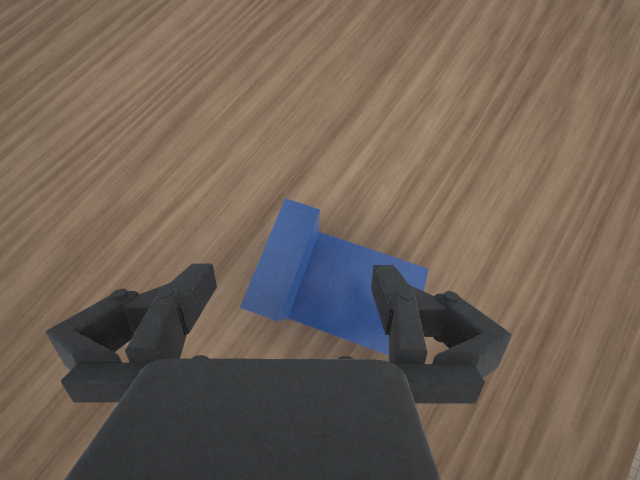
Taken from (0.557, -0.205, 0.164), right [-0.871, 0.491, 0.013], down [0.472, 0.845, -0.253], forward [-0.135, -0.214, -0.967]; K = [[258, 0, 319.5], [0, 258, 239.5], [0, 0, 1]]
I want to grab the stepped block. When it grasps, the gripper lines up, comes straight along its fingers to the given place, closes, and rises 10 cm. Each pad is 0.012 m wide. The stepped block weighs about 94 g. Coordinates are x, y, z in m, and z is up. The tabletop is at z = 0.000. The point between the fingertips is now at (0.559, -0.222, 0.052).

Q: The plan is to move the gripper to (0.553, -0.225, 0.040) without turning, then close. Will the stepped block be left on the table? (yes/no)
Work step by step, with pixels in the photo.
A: Open fingertips: (232, 266) and (373, 267)
Their height above the table: 0.040 m
Way in: clear.
The fingers overlap it by 0.021 m from their tips.
Width at the pads: 0.022 m
Once gripped, the pads press on it head-on.
Weight: about 94 g
Center of mass: (328, 281)
The pads can hold that.
Answer: no
